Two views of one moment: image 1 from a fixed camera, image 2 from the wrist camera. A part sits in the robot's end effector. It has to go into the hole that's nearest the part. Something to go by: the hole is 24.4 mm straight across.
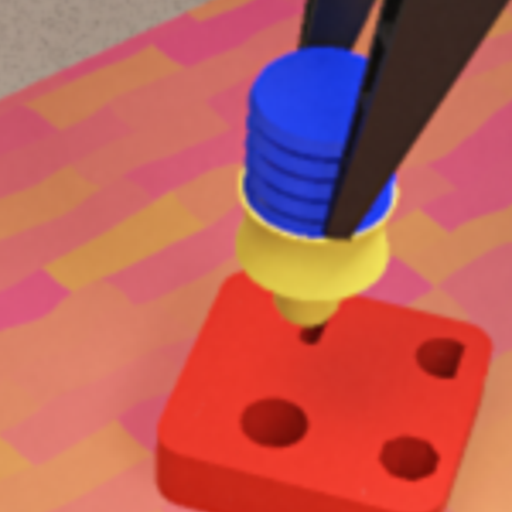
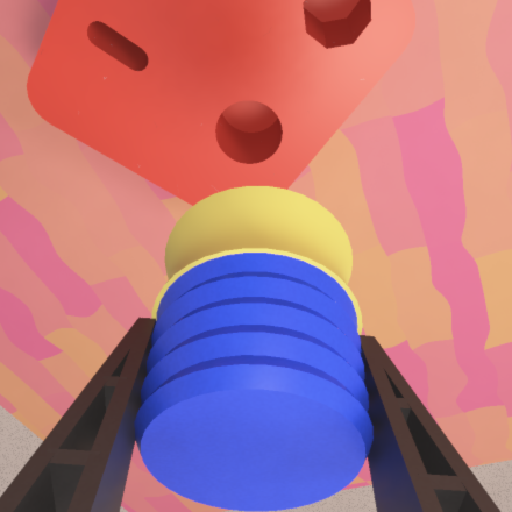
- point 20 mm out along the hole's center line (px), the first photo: (278, 382)
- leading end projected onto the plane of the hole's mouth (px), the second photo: (262, 120)
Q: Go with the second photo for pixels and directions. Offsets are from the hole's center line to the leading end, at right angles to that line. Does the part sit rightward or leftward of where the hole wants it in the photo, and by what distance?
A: Rightward, 4.7 mm
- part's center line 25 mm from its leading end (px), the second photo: (258, 268)
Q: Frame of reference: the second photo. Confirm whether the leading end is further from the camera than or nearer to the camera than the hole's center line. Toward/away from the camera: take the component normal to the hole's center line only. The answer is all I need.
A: nearer
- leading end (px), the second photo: (260, 212)
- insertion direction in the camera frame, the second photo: [0.02, -0.72, 0.69]
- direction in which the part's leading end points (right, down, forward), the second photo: [0.02, -0.72, 0.69]
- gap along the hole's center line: 5.76 cm
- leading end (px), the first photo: (305, 306)
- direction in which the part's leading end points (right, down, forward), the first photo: [-0.04, 0.56, 0.83]
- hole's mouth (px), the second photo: (249, 133)
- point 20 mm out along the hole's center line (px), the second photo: (247, 161)
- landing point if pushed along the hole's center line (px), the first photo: (292, 430)
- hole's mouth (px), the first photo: (274, 422)
